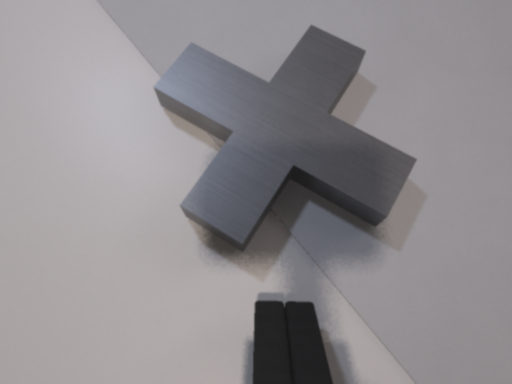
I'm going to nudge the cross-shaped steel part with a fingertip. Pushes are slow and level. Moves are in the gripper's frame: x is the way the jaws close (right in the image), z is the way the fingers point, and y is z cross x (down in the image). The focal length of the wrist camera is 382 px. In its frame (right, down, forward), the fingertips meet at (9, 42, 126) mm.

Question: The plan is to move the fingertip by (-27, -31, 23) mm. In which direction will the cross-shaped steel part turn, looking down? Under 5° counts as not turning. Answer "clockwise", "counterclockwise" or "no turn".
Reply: clockwise

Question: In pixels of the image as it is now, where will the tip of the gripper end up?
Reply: (210, 206)

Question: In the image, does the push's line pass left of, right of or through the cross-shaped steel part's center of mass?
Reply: Left of it
